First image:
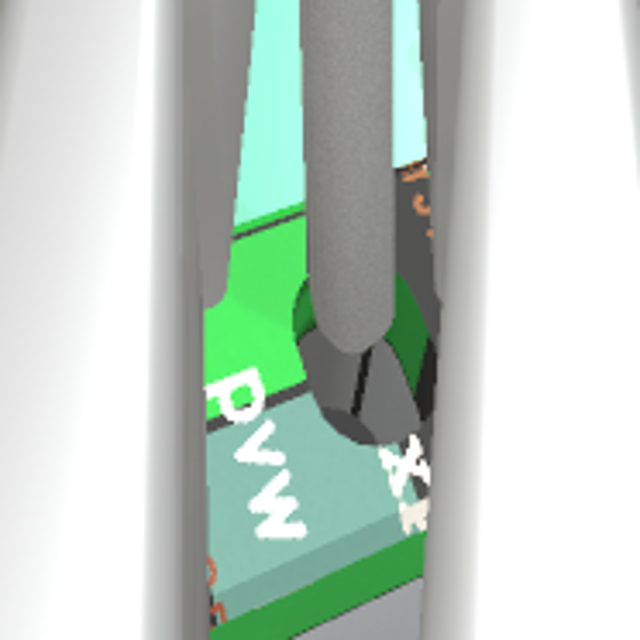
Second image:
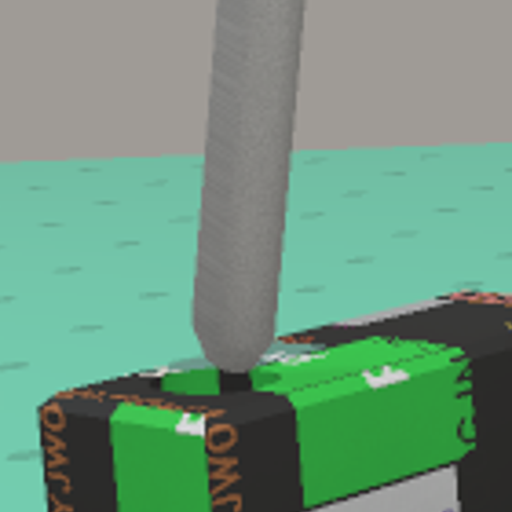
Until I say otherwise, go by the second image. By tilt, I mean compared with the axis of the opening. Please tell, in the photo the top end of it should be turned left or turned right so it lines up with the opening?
left
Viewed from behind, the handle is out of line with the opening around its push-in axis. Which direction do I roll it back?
Counterclockwise
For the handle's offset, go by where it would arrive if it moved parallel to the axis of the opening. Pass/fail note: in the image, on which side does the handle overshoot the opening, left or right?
Right
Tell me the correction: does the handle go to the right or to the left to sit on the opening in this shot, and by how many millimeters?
To the left, 2 millimeters
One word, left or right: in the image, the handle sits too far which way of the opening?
right
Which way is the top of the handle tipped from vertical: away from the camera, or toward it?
toward
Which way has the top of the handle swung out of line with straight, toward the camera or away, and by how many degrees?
Toward the camera, 11.5°
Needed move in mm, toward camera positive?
-1 mm
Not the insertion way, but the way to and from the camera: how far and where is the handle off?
1 mm too close to the camera
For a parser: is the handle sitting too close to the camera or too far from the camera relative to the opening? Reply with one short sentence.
It is too close to the camera.
